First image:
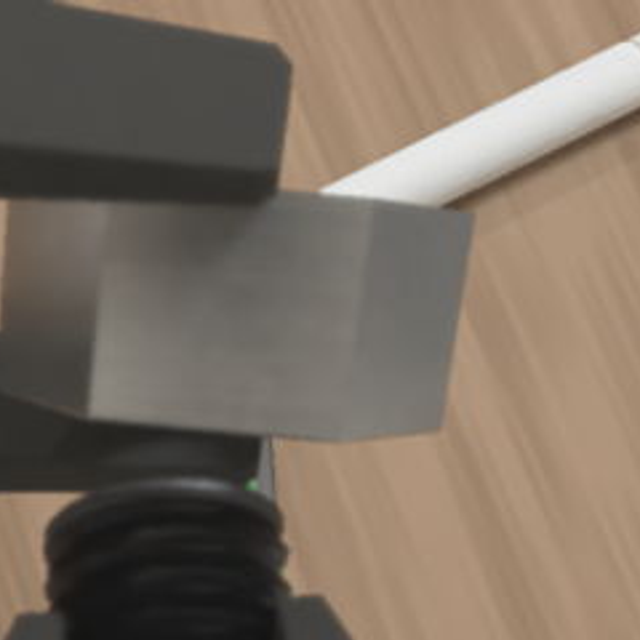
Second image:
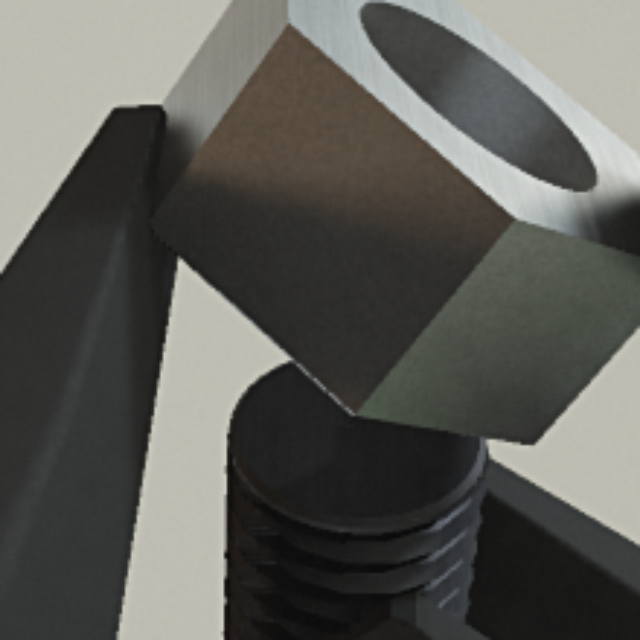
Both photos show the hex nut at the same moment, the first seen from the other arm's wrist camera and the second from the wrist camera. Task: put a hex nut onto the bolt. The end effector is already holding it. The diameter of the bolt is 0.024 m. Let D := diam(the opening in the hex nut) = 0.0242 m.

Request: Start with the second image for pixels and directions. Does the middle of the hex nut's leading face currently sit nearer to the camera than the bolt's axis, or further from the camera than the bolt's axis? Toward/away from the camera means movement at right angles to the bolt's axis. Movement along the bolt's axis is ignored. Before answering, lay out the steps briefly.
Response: The second image: leading end at (338, 276), bolt at (358, 429)
The first image: leading end at (215, 411), bolt at (163, 525)
Let g be the gap along the axis, d the offset away from the second image's camera, and s the offset to the right in the second image
s ≈ -2.6 mm
In the second image it looks 13.1 mm out along the axis: 0.73 g + 0.68 d + 0.01 s = 13.1
In the first image it looks 5.8 mm across the axis (right is positive): 1.0 d - 0.04 s = 5.8
Solving: g = 12.7 mm, d = 5.7 mm
=> further
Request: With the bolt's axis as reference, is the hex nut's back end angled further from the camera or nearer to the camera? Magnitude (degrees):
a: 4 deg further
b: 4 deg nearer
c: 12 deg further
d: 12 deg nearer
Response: c
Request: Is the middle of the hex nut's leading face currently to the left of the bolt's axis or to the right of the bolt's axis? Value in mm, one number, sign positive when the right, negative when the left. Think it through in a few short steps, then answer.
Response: Leading end at (338, 276), bolt at (358, 429)
Gap along the axis ≈ 12.7 mm
Pushed straight on, it lands at (331, 384)
Its miss has a component of 29.2 px to the left
Scale that way ≈ 11.11 px/mm
Offset = 29.2 / 11.11 = 2.6 mm
=> -2.6
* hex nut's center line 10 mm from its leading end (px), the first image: (227, 306)
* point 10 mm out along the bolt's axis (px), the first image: (158, 429)
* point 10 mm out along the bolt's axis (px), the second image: (364, 343)
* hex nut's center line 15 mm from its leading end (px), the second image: (441, 144)
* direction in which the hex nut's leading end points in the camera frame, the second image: [-0.55, 0.72, 0.42]
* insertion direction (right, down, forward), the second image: [-0.02, 0.77, 0.64]
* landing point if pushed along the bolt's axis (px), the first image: (222, 530)
